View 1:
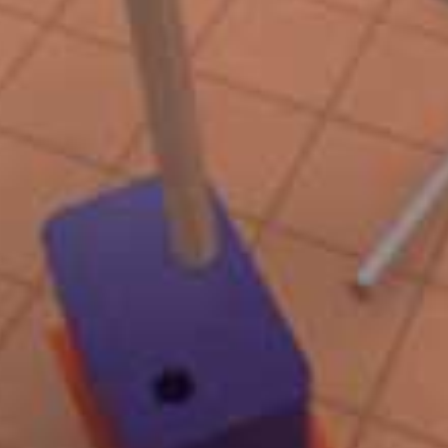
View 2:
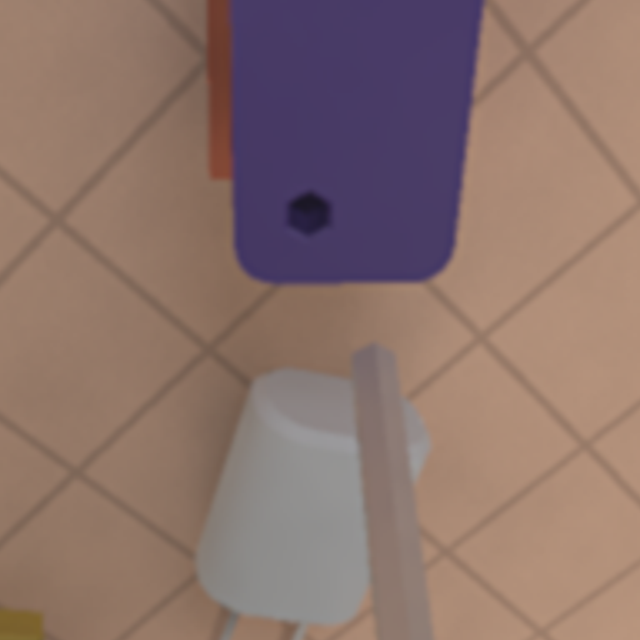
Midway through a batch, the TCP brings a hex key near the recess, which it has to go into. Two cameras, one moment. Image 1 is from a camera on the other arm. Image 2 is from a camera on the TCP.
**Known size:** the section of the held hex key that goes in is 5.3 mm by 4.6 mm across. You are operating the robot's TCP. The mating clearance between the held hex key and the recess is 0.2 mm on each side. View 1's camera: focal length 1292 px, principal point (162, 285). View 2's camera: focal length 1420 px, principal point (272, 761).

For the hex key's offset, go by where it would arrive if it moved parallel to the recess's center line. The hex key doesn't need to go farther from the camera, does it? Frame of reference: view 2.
No, it doesn't.
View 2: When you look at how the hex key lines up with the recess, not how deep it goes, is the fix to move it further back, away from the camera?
No
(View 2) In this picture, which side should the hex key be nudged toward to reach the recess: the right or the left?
It should be nudged toward the left.
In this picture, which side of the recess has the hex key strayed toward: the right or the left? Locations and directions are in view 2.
It has strayed toward the right.
